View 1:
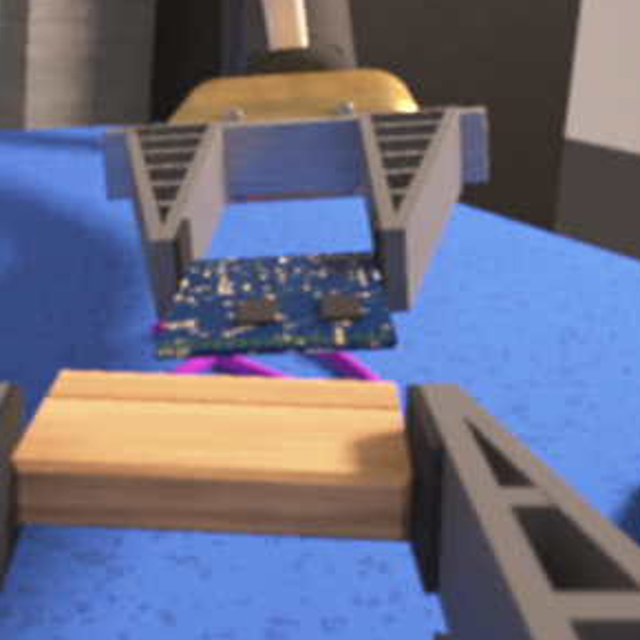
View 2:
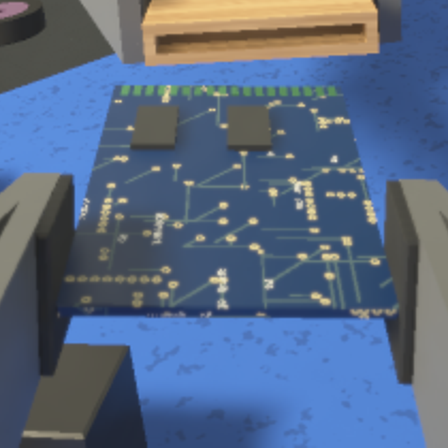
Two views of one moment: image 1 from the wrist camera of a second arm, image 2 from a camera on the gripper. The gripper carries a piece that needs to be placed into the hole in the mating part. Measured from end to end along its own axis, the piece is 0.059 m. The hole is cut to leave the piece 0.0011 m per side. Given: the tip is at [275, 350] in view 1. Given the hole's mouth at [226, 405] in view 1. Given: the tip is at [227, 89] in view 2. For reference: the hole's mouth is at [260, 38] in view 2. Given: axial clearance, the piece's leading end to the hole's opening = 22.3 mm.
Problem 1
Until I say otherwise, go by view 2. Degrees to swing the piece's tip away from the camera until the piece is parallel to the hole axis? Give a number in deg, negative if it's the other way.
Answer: +4

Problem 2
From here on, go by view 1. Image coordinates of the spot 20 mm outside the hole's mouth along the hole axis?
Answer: [237, 345]

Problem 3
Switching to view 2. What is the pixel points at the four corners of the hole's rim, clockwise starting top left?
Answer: [154, 35], [365, 23], [366, 42], [156, 54]

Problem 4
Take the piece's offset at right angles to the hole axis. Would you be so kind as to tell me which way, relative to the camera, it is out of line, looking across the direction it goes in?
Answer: Away from the camera

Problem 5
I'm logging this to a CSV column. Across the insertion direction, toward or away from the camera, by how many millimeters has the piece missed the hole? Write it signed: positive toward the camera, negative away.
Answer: -2.1

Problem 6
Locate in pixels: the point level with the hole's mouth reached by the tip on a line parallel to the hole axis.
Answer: [230, 48]

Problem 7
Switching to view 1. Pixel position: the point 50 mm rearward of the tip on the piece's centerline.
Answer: [280, 269]

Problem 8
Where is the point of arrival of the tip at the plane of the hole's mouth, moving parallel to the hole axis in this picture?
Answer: [269, 418]

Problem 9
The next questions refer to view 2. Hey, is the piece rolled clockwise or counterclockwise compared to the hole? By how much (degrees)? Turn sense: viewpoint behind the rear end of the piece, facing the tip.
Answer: Clockwise, 4°

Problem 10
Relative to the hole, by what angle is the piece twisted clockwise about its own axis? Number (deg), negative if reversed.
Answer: +4

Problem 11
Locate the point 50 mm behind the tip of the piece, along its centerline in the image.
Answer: [227, 266]

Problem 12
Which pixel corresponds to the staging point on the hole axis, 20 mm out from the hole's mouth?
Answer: [261, 74]

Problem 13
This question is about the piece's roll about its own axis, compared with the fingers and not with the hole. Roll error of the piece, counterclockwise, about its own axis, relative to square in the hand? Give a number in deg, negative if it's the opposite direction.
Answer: 0

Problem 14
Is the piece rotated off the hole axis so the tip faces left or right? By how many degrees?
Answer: Left, 1°

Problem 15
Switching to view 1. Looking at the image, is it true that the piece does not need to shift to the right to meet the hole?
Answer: Yes
